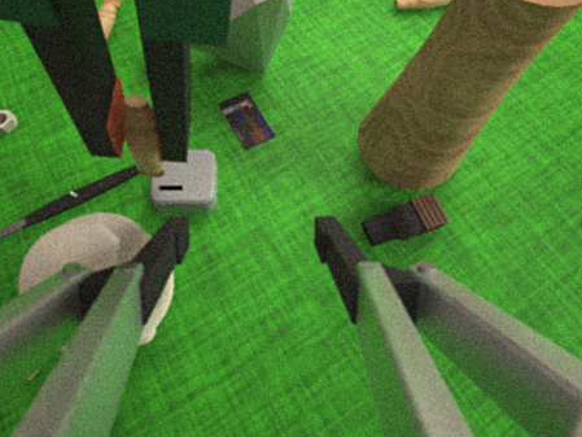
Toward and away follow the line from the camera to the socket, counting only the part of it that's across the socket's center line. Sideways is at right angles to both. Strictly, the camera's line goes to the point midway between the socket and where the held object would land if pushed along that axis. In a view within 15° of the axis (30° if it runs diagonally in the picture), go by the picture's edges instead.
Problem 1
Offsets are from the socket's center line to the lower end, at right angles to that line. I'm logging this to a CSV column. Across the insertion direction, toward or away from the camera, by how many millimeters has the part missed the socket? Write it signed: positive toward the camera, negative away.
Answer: -8

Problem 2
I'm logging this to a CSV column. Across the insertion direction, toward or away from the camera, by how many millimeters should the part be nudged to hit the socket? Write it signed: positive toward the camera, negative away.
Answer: 8

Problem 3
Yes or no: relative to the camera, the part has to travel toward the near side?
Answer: Yes

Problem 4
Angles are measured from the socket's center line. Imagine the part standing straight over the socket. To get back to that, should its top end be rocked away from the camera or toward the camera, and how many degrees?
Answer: Away from the camera, 5 degrees.

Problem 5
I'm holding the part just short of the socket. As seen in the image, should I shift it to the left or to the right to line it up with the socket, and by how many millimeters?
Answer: To the right, 5 mm

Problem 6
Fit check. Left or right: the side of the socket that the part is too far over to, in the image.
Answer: Left

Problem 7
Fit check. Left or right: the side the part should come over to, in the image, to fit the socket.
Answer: Right

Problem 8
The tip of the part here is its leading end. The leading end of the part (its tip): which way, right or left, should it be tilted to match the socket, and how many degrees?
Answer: Right, 8°

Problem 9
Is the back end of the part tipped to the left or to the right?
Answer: right
